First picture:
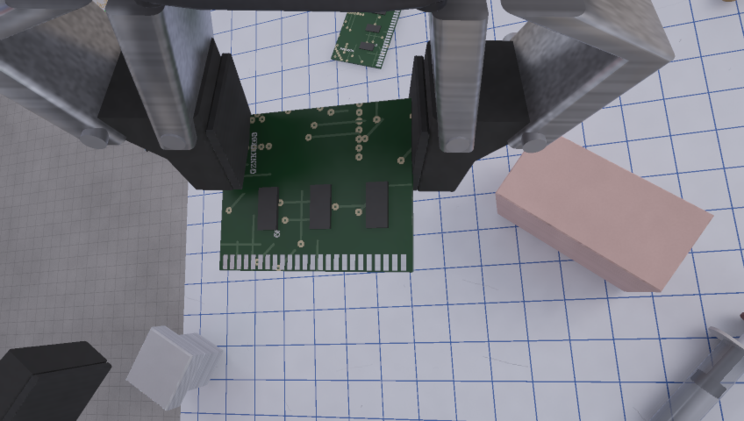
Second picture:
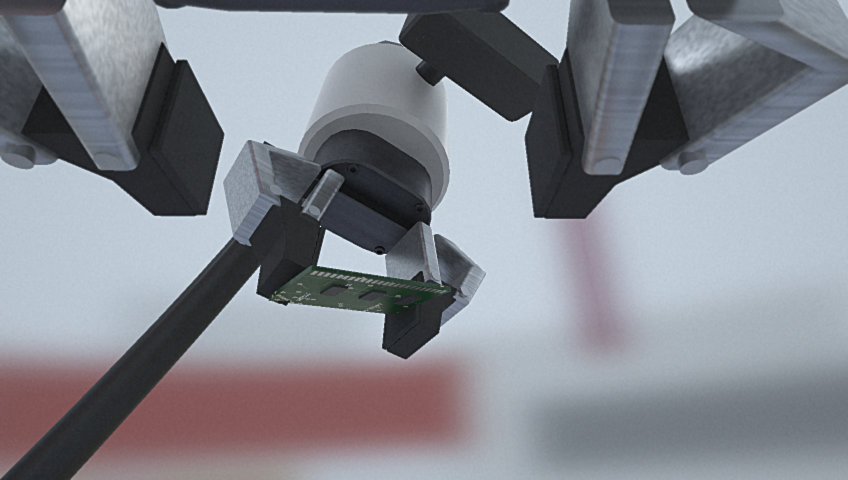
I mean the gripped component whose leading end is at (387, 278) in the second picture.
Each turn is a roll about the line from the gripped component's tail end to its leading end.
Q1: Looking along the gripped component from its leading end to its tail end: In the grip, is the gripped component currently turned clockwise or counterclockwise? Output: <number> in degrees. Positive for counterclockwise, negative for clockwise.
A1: 18
